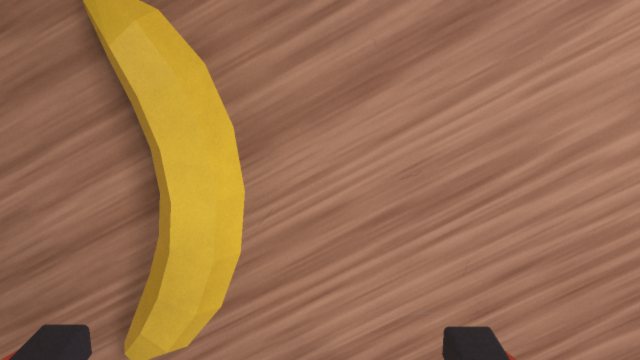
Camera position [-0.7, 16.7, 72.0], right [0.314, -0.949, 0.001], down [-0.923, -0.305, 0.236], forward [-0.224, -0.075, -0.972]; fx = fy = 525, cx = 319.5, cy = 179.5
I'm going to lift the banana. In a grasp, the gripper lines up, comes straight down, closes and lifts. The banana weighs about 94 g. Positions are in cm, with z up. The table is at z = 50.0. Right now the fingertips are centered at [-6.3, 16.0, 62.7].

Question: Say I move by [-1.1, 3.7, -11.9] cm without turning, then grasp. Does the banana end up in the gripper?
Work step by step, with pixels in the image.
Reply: Open fingertips: [118, 184] and [284, 185]
Their height above the table: 0.8 cm
Way in: clear.
The fingers overlap it by 2.2 cm from their tips.
Width at the pads: 3.4 cm
Once gripped, the pads press on it head-on.
Weight: about 94 g
Center of mass: [180, 192], 0.9 cm horizontally from the middle of where it's gripped
The pads can hold that.
Answer: Yes
